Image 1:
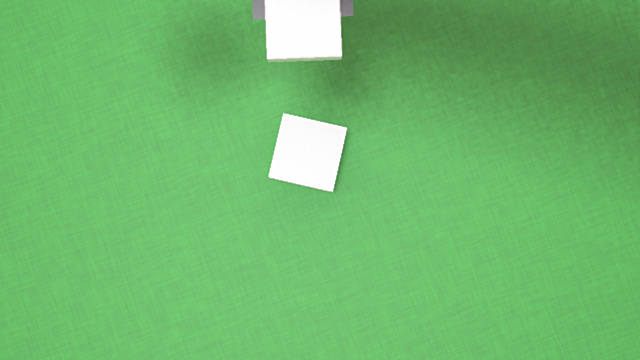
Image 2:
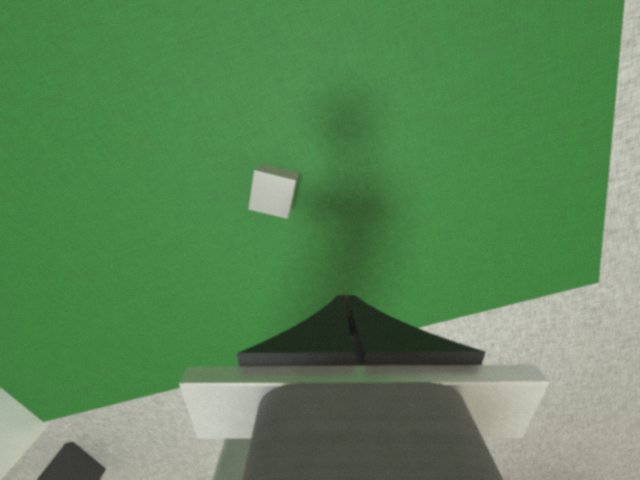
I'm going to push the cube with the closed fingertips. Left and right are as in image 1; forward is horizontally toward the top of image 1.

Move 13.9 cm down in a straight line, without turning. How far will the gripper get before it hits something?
All the way
